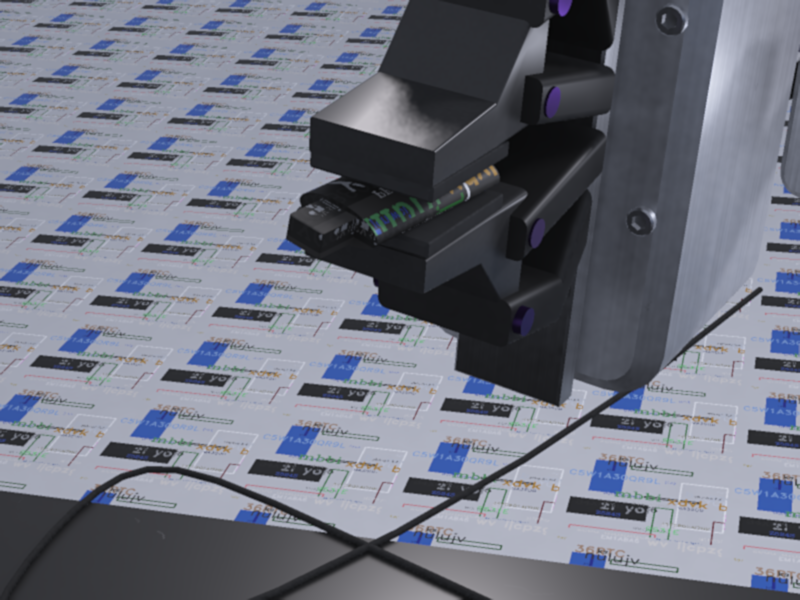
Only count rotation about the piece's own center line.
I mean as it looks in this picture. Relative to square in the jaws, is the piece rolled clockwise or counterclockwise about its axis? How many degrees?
9° clockwise
